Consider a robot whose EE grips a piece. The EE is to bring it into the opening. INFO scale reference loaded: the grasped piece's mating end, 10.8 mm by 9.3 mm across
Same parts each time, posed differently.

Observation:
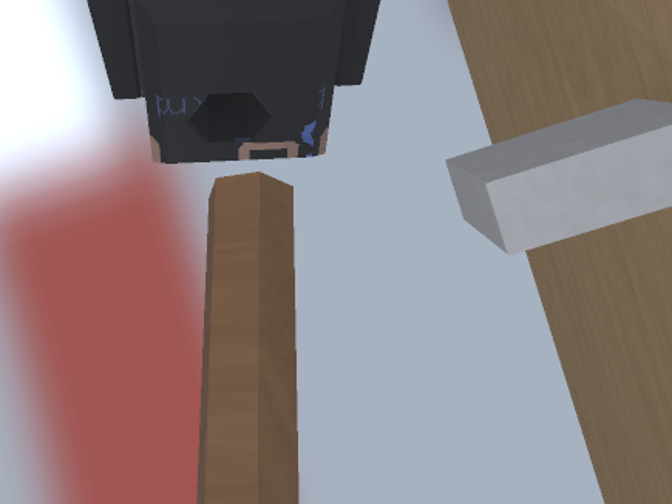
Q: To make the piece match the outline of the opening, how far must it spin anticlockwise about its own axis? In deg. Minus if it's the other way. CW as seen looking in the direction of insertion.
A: -19.9
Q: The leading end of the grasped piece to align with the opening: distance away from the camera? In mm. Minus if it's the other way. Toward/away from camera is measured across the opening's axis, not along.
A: 0.6

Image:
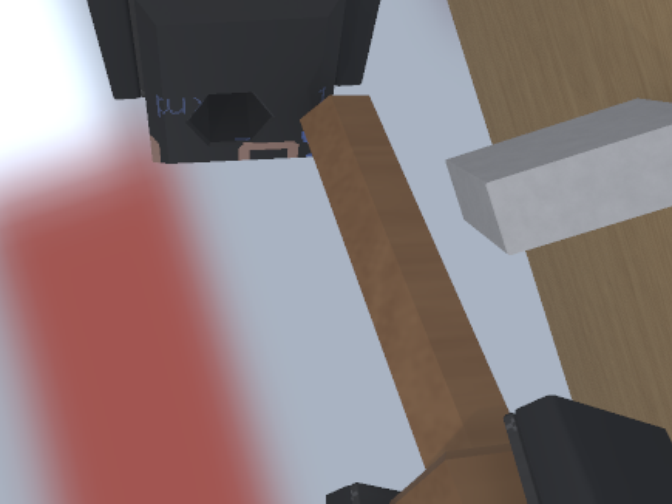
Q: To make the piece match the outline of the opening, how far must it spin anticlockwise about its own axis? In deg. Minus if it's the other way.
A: 13.7

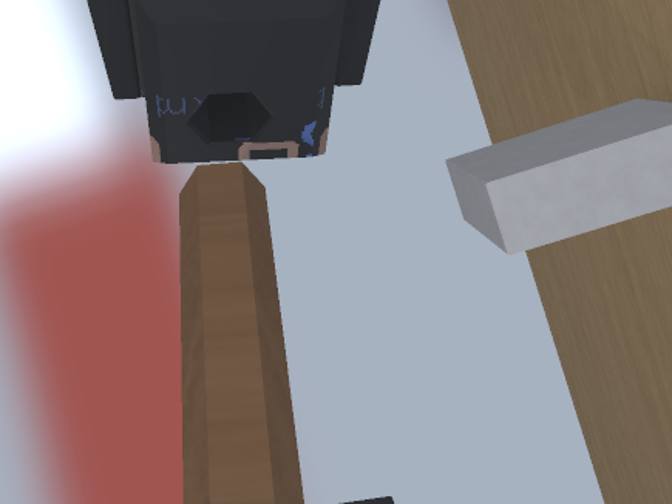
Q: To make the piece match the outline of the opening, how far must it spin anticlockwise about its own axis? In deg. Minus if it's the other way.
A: -3.0
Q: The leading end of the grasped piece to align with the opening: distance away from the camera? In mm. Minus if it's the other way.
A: -1.2

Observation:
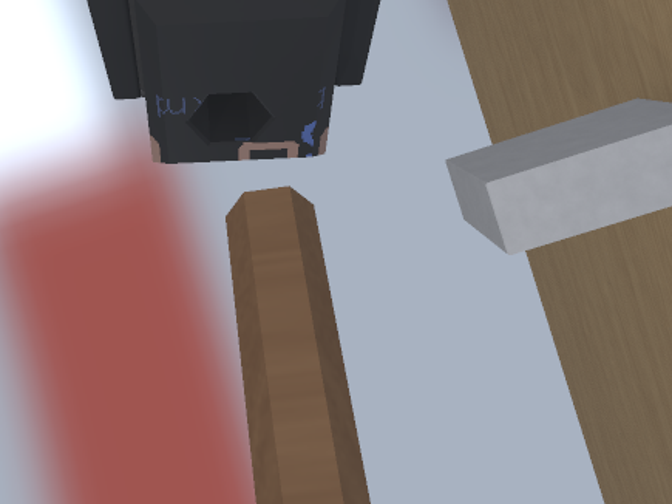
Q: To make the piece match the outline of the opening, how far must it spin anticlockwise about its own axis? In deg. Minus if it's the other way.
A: -6.4
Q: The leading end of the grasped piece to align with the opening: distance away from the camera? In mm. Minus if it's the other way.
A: -0.8

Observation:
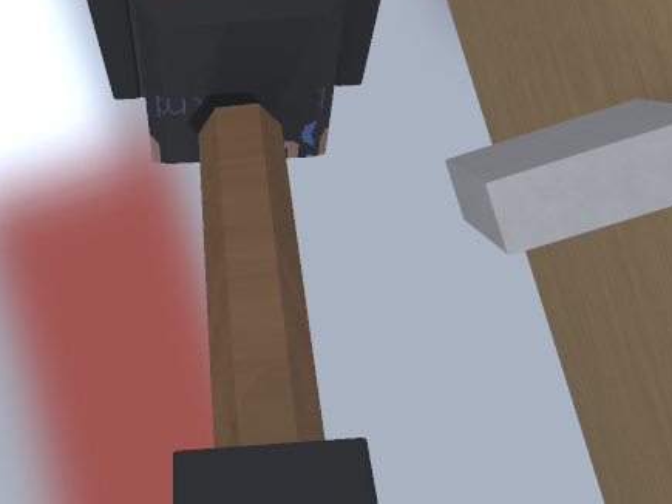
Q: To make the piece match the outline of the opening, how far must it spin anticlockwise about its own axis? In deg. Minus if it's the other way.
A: -4.9
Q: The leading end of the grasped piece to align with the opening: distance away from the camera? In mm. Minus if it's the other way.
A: 0.9

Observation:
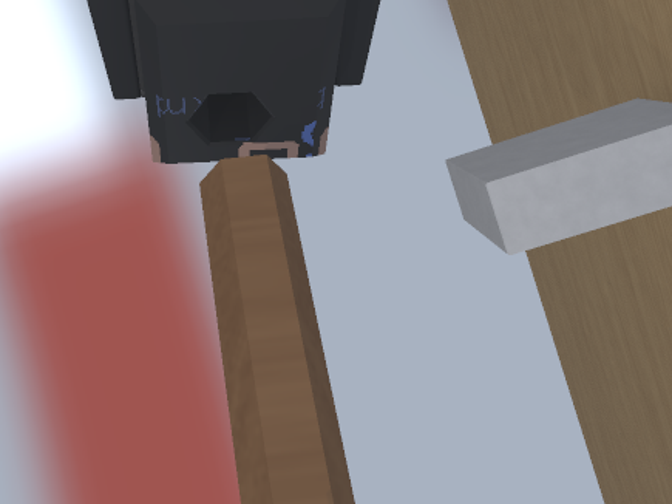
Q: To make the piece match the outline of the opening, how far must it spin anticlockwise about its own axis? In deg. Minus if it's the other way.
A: -0.3
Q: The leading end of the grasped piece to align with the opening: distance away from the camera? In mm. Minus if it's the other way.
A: 1.5

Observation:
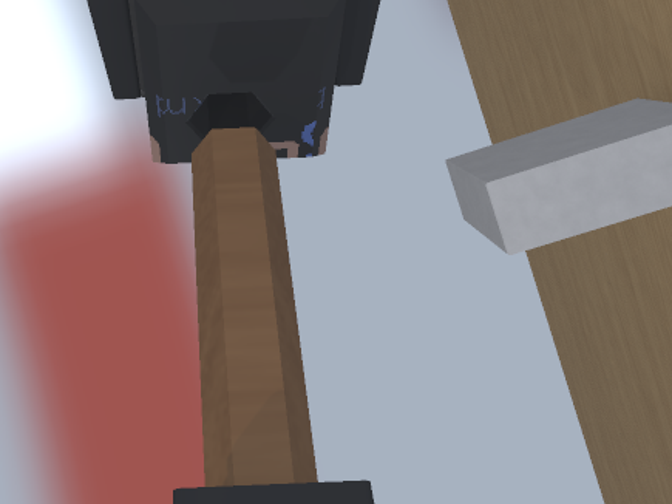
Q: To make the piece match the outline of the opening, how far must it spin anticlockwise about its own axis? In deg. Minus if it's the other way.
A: 0.0
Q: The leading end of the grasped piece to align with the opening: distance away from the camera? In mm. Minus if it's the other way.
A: 0.0
